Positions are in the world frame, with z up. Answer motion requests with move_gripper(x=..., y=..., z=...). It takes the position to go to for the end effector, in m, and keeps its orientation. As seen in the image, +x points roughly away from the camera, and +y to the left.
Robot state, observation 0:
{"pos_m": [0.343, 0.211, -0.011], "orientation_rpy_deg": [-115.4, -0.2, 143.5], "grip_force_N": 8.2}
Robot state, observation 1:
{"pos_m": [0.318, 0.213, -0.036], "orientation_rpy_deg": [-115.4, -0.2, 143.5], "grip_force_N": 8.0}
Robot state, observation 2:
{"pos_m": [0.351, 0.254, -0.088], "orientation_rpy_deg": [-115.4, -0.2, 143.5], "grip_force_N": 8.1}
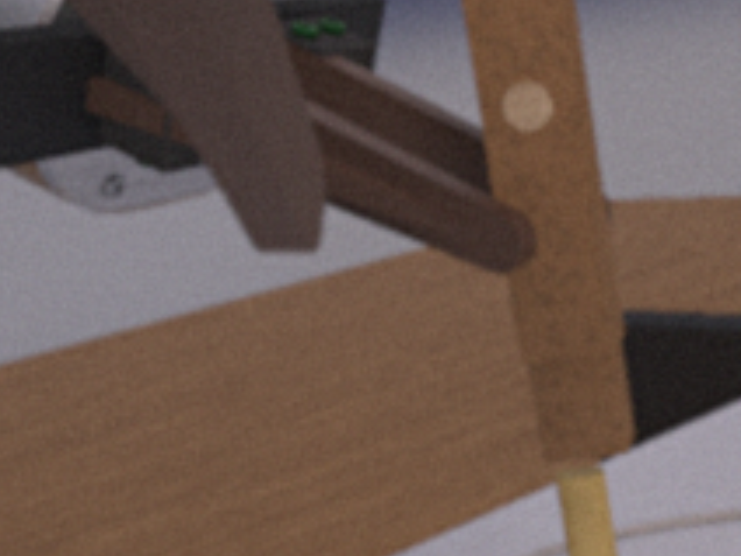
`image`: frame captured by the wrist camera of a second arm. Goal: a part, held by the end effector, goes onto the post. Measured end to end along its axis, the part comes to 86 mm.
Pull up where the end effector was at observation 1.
[0.318, 0.213, -0.036]
